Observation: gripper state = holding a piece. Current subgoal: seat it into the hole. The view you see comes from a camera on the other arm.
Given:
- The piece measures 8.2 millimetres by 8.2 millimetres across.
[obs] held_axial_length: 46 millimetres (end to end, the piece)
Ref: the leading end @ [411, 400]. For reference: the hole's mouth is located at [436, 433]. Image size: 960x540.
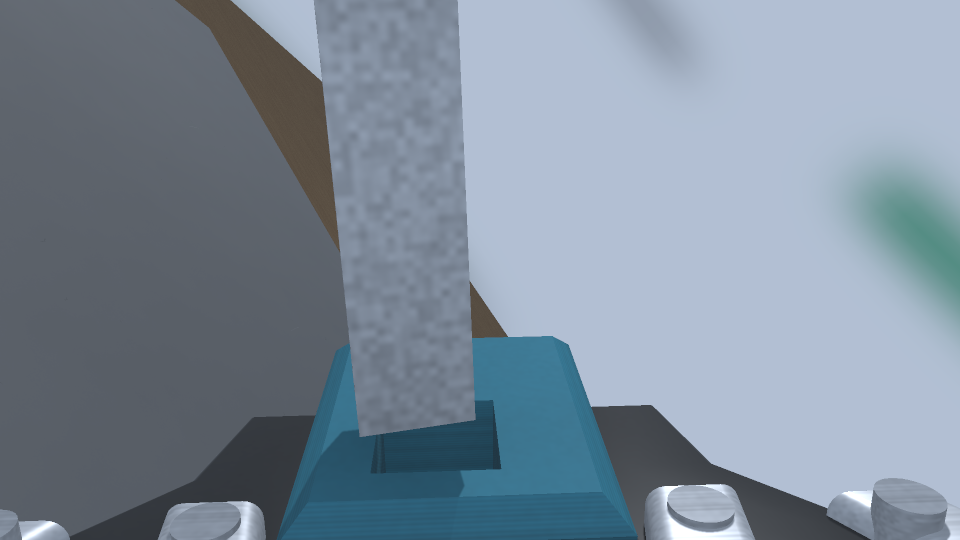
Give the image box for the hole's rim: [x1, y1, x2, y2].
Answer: [370, 400, 501, 473]

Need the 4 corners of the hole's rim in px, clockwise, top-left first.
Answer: [381, 403], [493, 400], [501, 469], [370, 473]

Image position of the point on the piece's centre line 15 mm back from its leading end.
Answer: [396, 207]

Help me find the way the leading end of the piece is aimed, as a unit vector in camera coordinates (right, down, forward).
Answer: [0.04, 0.95, 0.32]

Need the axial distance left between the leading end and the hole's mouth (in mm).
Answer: 3.2

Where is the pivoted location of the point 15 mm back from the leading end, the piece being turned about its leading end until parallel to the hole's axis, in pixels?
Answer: [402, 209]

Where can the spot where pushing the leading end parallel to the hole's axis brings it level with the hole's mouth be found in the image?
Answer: [412, 435]

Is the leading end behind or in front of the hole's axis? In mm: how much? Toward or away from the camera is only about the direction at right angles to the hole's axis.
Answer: 0.1 mm in front

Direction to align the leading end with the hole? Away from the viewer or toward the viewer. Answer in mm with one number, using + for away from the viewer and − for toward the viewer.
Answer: 0.1

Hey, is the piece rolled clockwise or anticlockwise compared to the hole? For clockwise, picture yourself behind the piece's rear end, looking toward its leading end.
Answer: anticlockwise

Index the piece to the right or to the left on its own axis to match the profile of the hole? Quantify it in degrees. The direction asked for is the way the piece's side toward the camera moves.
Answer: 10 degrees left

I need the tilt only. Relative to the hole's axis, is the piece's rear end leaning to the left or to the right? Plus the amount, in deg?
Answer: 1 degree left

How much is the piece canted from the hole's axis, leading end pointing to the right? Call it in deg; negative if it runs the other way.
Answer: 1

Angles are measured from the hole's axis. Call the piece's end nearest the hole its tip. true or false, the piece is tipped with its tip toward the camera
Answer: true

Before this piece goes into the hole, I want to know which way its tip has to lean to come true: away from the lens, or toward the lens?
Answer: Away from the lens

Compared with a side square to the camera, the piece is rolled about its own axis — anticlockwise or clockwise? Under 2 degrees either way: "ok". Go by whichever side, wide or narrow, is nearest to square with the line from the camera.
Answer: anticlockwise
